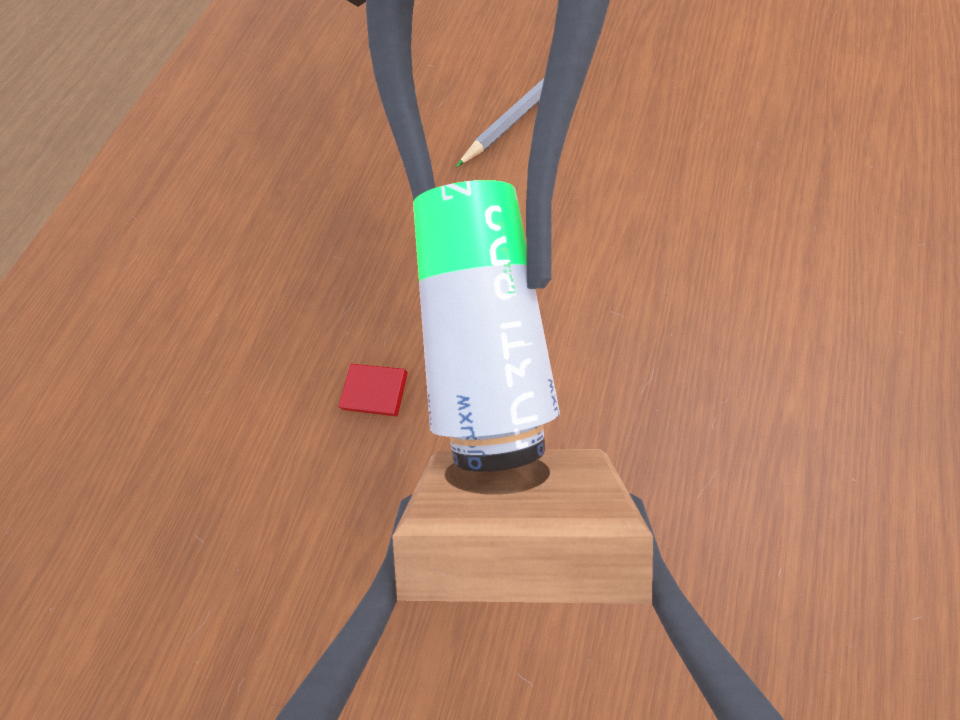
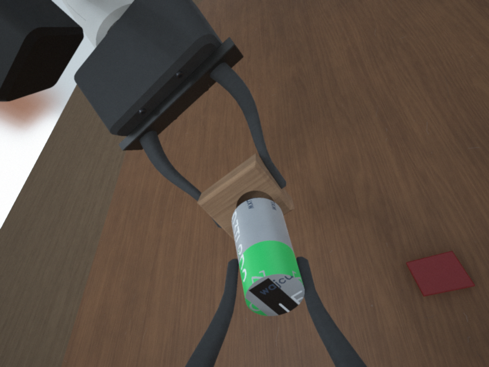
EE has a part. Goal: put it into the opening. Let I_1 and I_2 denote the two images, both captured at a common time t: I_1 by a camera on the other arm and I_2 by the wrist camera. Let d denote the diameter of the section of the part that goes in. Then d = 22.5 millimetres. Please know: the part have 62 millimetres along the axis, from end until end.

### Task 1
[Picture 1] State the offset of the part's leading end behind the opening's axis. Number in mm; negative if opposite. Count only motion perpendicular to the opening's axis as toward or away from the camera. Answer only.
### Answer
0.8
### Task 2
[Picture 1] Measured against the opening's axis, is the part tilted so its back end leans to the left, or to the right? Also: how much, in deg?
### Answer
left, 6°
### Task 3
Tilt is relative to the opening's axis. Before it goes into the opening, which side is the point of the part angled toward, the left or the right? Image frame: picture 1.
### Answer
It's angled toward the right.
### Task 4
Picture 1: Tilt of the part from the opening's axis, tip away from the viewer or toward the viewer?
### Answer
toward
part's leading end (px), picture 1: (499, 456)
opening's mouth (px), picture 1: (497, 471)
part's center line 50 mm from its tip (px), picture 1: (471, 248)
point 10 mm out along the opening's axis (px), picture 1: (495, 431)
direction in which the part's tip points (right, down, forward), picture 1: [0.14, 0.99, 0.07]
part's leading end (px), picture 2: (255, 212)
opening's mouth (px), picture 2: (255, 208)
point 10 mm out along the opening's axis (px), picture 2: (255, 216)
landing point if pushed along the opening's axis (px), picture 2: (255, 209)
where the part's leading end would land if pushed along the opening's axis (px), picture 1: (500, 469)
